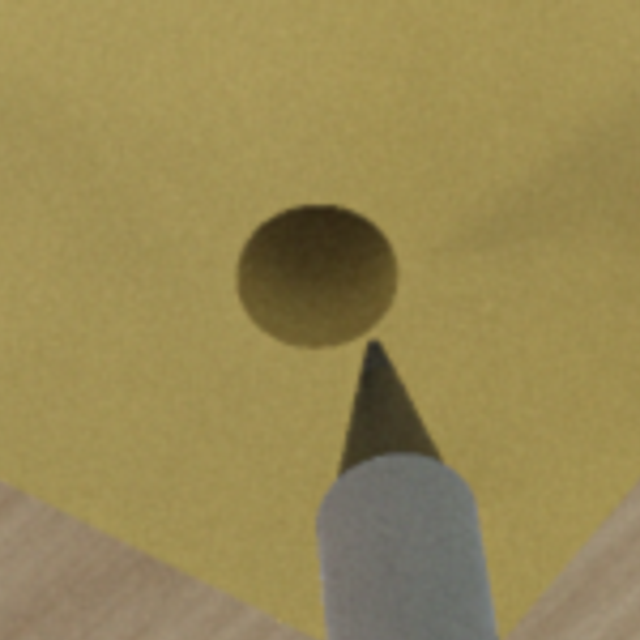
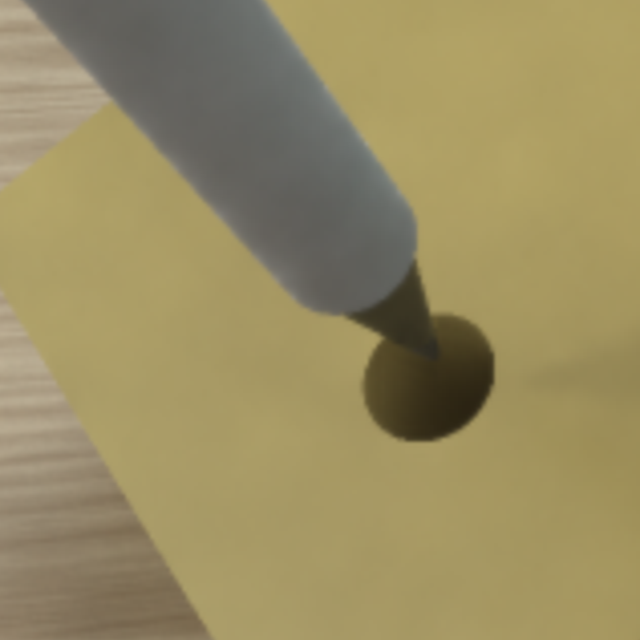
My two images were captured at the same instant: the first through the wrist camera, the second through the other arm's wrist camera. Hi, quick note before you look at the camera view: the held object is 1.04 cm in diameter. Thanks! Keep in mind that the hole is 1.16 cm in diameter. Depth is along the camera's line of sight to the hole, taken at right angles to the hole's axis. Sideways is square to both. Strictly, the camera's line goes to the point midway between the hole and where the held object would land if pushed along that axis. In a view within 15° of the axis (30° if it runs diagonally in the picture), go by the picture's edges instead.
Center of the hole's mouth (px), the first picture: (317, 277)
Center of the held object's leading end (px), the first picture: (373, 344)
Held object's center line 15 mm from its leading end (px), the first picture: (390, 470)
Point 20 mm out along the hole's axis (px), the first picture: (318, 434)
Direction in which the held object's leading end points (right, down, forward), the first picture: [-0.02, -0.72, 0.69]
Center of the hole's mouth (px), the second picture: (428, 376)
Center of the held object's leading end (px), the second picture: (434, 355)
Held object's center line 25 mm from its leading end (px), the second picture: (324, 218)
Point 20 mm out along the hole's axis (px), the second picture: (337, 272)
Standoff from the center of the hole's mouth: 8 mm
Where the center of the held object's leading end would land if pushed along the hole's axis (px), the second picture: (466, 394)
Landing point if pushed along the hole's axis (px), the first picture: (371, 284)

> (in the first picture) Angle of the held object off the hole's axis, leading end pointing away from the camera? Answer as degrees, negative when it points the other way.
-1.1

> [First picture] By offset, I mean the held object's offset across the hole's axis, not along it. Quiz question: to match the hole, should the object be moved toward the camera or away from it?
Toward it

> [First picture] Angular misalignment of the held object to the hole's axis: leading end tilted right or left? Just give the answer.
Left

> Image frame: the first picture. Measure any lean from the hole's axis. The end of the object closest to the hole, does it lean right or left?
It leans left.

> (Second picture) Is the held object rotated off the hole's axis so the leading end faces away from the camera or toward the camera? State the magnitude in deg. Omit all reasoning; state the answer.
Away, 3.2 degrees

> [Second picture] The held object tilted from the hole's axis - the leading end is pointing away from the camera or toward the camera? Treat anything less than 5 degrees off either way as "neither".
neither
